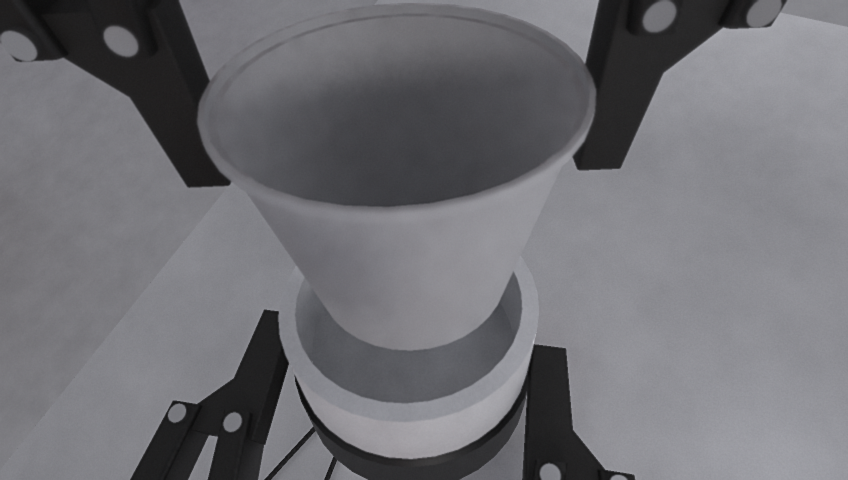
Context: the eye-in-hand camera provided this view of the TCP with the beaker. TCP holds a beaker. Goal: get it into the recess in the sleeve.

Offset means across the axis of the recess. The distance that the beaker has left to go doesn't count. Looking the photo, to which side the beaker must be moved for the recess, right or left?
Left
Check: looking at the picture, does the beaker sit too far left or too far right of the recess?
Too far right
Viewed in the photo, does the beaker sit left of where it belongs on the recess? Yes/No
No
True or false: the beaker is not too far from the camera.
False
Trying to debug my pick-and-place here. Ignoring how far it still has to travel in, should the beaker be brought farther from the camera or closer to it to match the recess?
Closer
